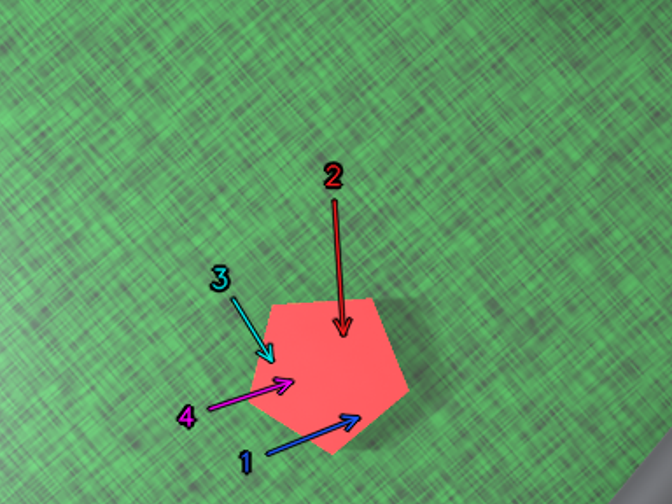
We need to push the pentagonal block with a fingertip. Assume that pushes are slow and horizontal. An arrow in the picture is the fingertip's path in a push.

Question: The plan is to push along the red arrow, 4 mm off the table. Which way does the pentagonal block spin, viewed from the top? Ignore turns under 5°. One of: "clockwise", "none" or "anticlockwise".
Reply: clockwise
